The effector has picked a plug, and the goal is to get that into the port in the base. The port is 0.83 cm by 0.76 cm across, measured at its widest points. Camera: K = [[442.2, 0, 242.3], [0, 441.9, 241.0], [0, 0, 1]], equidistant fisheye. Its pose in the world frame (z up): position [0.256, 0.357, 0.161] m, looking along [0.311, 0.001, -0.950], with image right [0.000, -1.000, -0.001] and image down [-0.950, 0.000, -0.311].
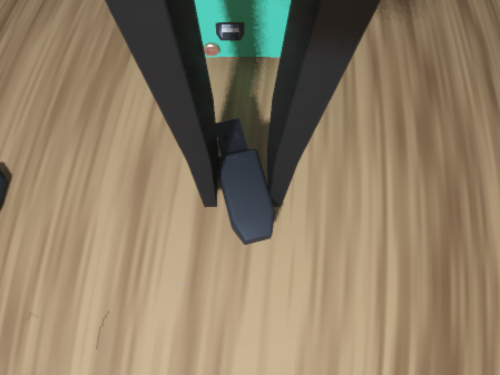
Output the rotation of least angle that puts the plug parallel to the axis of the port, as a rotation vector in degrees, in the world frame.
[0, 8, -15]
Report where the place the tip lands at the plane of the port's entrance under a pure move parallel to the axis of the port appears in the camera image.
[228, 33]
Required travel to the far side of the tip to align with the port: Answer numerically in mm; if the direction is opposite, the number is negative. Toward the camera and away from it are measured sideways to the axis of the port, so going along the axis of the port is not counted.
-1
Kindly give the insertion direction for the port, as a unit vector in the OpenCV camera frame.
[0.00, -0.95, 0.31]
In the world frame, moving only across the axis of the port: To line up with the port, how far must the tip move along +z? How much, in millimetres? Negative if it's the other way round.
1
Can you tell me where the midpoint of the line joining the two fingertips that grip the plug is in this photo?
[242, 177]
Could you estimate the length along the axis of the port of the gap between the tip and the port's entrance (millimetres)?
41 mm
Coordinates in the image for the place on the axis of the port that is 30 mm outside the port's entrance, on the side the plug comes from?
[228, 95]
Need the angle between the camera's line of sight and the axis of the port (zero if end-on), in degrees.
45°
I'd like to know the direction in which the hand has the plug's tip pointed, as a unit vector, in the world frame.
[0.96, 0.25, 0.13]
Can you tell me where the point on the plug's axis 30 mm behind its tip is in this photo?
[250, 213]
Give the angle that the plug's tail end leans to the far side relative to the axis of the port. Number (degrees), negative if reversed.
7
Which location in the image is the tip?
[226, 125]
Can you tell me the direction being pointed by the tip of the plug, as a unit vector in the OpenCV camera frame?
[-0.25, -0.95, 0.17]
